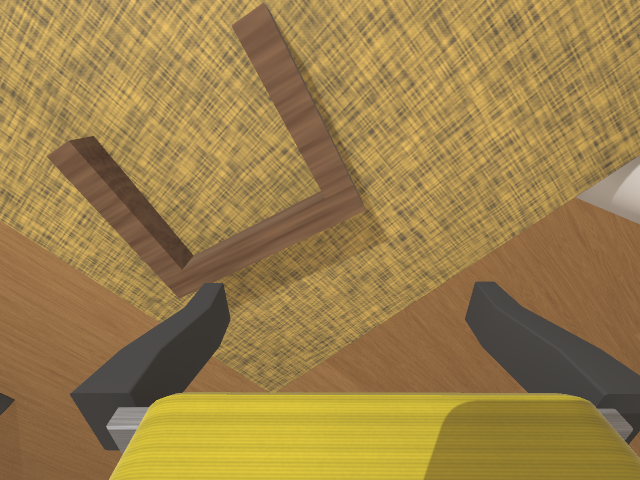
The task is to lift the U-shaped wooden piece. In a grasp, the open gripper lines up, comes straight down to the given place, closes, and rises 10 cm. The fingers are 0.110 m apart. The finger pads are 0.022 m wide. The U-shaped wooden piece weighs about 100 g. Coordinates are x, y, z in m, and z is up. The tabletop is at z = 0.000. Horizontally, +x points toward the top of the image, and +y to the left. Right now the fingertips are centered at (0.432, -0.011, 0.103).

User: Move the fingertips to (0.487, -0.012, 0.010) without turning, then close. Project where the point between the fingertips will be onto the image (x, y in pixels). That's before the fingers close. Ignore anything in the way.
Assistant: (342, 143)

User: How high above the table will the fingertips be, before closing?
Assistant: 0.010 m

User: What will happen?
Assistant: It's held firmly, and lifts cleanly.

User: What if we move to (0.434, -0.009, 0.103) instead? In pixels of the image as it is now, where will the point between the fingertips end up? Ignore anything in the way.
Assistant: (343, 298)

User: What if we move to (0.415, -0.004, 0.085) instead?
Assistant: (330, 305)

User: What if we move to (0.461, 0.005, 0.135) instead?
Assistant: (308, 295)

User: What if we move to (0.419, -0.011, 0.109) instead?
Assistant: (347, 335)

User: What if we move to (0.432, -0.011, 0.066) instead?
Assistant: (342, 260)

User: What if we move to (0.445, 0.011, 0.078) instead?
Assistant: (302, 251)

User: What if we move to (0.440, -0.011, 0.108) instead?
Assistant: (349, 295)

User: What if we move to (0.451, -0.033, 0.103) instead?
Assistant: (402, 266)
